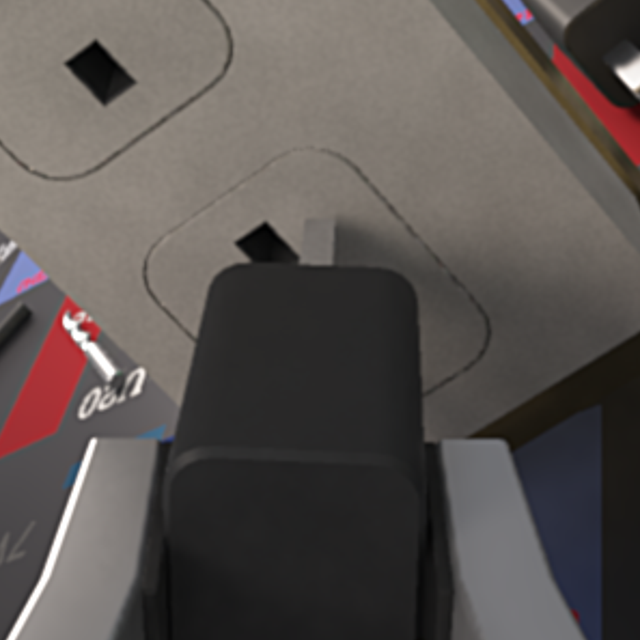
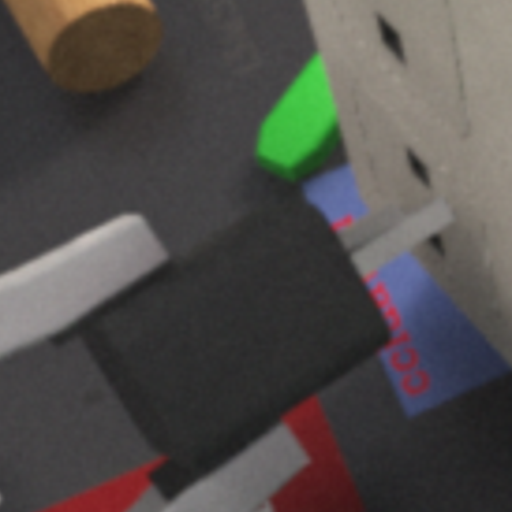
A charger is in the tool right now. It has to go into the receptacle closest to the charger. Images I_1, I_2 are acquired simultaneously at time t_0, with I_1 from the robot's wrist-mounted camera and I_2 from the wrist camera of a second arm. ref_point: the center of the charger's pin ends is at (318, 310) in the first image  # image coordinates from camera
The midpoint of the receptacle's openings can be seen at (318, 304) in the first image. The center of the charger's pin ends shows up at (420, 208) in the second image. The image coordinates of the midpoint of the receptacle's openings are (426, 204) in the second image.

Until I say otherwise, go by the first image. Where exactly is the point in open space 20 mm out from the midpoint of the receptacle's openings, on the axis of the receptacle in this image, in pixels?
(320, 406)
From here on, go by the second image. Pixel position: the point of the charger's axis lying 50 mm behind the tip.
(147, 382)
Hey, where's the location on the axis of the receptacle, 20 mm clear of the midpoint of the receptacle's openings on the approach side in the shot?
(324, 276)
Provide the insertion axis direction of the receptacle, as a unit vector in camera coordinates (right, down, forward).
[0.76, -0.54, 0.36]
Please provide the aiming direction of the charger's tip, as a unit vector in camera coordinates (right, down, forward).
[0.76, -0.49, 0.43]
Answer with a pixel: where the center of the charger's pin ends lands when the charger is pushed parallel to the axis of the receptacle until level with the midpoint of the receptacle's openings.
(426, 204)
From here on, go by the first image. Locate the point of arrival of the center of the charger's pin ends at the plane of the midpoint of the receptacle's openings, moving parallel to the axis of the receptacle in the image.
(318, 304)
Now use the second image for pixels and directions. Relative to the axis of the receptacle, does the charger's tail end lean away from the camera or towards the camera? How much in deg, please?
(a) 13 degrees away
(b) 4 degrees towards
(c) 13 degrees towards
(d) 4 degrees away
b
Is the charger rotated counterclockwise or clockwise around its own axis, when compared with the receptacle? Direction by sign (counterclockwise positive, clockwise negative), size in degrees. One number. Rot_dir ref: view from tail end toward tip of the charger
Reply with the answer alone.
-39
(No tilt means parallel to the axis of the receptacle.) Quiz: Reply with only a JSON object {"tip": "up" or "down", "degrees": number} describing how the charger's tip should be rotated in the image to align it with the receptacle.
{"tip": "up", "degrees": 3}
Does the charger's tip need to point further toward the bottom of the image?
No
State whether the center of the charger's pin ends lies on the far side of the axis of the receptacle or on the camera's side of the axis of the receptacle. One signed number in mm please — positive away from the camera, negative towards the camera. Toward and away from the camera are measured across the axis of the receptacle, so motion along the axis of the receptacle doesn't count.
0.0
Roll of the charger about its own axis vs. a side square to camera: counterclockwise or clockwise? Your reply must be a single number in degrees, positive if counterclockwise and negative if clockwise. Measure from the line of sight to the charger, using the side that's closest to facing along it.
-9
